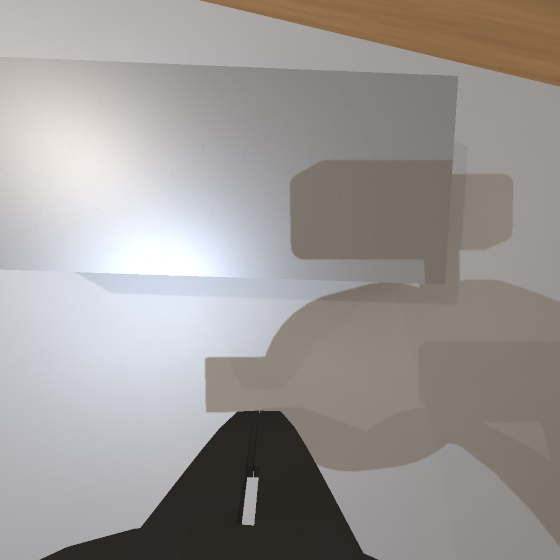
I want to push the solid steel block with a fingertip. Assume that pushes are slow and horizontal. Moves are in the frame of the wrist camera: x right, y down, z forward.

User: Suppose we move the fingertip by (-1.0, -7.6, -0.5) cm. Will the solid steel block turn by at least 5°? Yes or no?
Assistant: No
